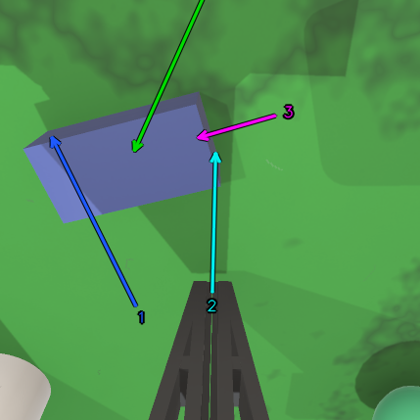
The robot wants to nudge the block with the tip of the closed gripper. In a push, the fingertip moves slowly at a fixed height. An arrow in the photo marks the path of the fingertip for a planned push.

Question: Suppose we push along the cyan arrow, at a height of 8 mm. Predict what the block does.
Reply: It slides, and turns counterclockwise by about 25° (seen from above).

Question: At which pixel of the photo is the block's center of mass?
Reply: (130, 157)

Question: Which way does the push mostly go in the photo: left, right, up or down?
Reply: up

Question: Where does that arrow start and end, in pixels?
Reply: From (212, 291) to (215, 153)
